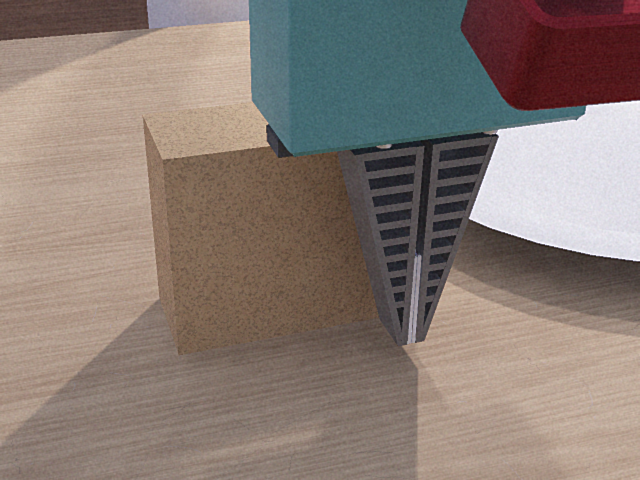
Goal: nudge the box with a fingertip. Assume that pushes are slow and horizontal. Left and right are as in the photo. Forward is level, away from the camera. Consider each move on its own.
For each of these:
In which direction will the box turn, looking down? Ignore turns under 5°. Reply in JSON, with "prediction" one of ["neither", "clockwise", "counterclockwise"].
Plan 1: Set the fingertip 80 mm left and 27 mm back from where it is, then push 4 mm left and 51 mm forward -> {"prediction": "clockwise"}
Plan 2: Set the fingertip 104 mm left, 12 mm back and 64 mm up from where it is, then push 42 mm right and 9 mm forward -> {"prediction": "counterclockwise"}
